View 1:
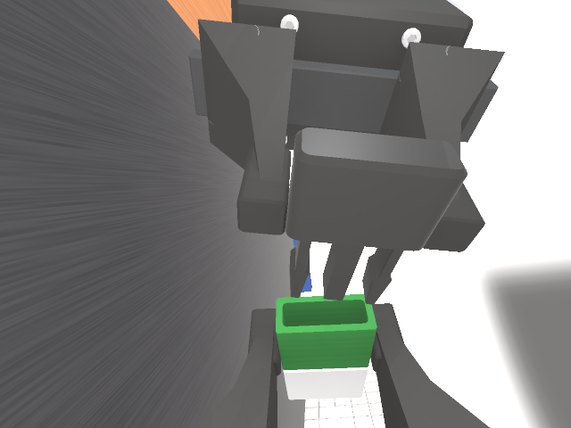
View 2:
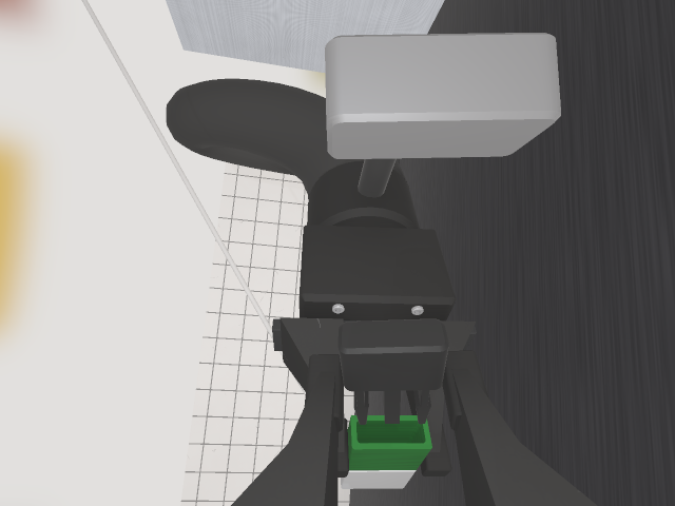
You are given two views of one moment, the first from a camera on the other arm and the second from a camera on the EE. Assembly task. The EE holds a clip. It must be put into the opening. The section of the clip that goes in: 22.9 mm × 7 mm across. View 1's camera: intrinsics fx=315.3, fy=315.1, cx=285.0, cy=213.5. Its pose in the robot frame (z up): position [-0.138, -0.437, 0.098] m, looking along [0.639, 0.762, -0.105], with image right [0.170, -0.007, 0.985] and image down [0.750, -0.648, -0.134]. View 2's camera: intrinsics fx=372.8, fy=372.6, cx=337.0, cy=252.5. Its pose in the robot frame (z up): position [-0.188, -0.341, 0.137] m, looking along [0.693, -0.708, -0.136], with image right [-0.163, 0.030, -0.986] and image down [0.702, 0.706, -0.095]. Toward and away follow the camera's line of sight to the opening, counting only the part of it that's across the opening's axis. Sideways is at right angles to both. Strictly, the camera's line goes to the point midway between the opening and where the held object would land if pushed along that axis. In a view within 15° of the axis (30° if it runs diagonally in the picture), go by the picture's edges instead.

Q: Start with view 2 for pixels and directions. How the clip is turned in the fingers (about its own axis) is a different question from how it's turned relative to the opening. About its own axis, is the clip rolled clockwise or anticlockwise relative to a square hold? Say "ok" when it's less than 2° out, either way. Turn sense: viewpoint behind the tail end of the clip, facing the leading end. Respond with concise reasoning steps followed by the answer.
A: Across its leading end, its midline runs from [359, 413] to [424, 412]
Square in the fingers, that would run from [359, 413] to [424, 412]
So it's rolled about 0°
So: ok
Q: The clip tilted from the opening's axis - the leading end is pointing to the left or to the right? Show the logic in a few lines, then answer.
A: Leading end at [391, 413]
30 mm back along its center line: [391, 359]
If it were straight, that would be at [410, 366]
The difference has a component of 20.1 px to the left
At about 3.91 px/mm, that's 20.1 / 3.91 = 5.1 mm
Its tail end leans asin(5.1 / 30) = 10° that way, so its leading end points to the right
So: Right
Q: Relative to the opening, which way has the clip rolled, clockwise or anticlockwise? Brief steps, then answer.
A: Across its leading end, its midline runs from [359, 413] to [424, 412]
Matched to the opening, that would run from [359, 415] to [423, 411]
So it's rolled about 3° clockwise
So: Clockwise
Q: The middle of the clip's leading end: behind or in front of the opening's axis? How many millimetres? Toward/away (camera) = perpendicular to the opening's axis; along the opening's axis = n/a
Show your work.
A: View 2: leading end at [391, 413], opening at [390, 431]
View 1: leading end at [331, 288], opening at [324, 312]
Let g be the gap along the axis, d the offset away from view 2's camera, and s the offset to the right in view 2
s ≈ -2.1 mm
In view 2 it looks 4.9 mm out along the axis: 0.39 g + 0.92 d + 0.02 s = 4.9
In view 1 it looks 5.9 mm out along the axis: 0.53 g - 0.78 d + 0.35 s = 5.9
Solving: g = 12.6 mm, d = 0.0 mm
So: 0.0 mm
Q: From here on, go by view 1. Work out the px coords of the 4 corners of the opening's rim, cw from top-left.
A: [282, 303], [363, 299], [369, 323], [282, 326]
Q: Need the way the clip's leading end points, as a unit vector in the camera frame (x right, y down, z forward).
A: [-0.08, 0.71, 0.70]
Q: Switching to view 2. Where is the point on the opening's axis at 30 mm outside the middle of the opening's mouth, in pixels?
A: [408, 391]
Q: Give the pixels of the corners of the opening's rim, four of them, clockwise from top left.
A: [356, 420], [422, 420], [426, 443], [357, 443]
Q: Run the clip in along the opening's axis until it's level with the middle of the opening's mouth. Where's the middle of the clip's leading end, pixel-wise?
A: [385, 428]
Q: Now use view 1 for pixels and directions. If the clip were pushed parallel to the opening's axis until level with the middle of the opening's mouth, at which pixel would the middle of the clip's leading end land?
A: [331, 315]
